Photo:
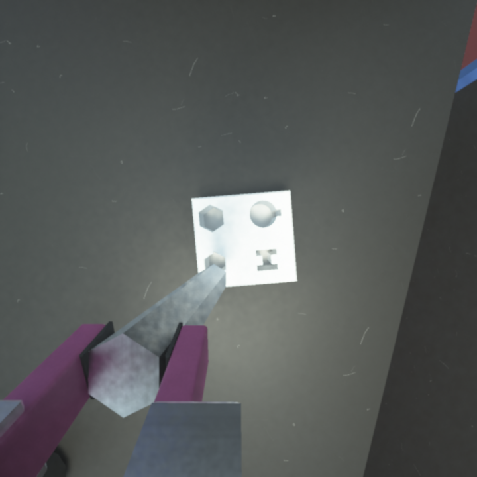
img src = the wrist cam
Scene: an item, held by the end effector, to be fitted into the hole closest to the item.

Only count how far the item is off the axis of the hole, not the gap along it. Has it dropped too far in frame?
Yes
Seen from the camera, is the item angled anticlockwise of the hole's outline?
No
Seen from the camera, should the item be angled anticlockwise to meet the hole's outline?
Yes
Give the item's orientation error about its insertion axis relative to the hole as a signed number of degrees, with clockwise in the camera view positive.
5.7°
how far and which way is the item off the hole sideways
3.4 mm right
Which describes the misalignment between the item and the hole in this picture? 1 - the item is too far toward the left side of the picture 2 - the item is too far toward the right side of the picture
2
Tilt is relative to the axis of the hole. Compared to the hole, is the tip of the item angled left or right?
Right.
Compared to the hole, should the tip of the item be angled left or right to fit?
Left.
